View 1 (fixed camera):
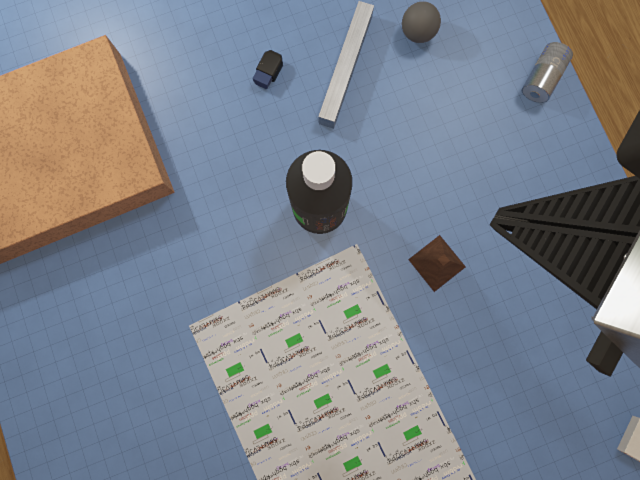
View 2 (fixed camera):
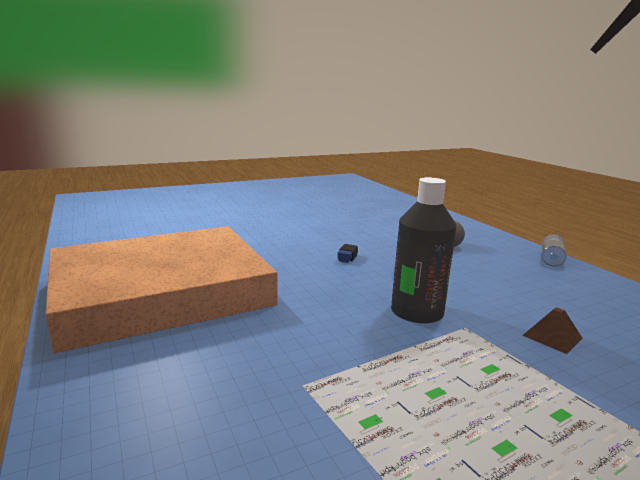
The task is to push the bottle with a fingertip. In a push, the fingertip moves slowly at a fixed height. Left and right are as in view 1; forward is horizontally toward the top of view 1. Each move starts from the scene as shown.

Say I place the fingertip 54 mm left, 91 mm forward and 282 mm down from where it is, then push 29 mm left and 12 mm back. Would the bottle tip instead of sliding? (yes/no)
no

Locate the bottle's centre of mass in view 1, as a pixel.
[319, 193]

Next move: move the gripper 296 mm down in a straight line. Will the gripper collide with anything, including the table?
Yes.

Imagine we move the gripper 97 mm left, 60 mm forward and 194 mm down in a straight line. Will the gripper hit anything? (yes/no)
yes

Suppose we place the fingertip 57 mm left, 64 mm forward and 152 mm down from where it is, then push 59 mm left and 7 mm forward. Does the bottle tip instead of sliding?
Yes
